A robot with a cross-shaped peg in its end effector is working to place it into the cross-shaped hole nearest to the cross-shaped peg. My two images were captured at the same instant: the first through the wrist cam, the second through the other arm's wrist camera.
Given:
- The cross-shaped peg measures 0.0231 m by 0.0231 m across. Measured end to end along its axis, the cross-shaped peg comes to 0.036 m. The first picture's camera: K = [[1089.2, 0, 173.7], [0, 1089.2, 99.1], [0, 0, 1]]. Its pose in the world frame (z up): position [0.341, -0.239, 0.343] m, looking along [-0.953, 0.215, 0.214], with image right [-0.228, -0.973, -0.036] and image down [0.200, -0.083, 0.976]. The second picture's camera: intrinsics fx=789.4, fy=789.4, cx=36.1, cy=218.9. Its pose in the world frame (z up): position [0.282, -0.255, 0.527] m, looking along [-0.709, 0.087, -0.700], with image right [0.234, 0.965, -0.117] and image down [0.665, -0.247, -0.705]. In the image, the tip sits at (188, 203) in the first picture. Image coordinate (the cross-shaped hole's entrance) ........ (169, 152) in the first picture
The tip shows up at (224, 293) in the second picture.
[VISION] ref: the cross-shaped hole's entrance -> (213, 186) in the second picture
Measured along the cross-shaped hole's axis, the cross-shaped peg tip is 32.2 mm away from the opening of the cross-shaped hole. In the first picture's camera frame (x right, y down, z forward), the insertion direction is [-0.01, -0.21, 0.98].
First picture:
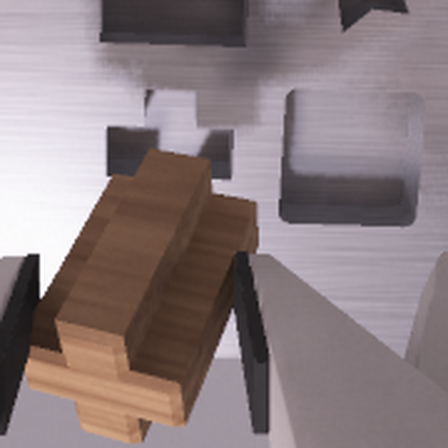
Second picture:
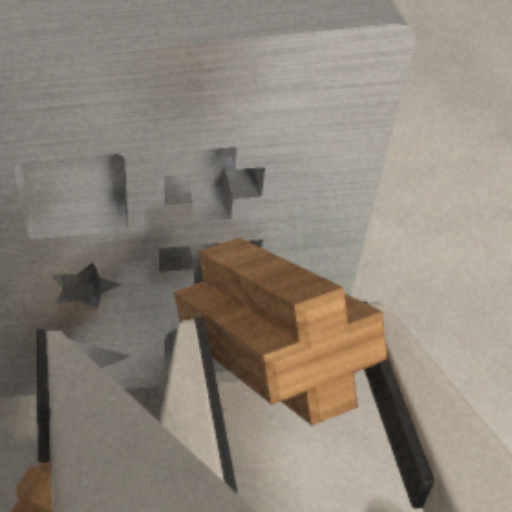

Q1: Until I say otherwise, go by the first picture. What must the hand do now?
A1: Swing the cross-shaped peg's tail end 21° right and 28° towards the camera, pivoting on its tip. Turn it 2° clockwise, as seen from its tail end. Shift the cross-shaped peg 2.9 mm left. Then guide it straight in.
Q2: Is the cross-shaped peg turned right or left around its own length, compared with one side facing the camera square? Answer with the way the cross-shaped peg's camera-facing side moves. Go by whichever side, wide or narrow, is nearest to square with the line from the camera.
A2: left
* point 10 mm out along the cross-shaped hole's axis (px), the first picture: (169, 167)
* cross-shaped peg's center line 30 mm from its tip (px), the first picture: (114, 355)
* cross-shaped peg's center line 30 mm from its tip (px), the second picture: (310, 347)
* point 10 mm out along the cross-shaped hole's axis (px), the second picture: (220, 215)
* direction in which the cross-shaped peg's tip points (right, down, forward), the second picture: [-0.28, -0.23, 0.93]
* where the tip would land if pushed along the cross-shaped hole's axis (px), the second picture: (201, 189)
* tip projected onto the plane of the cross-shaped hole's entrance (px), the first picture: (185, 149)
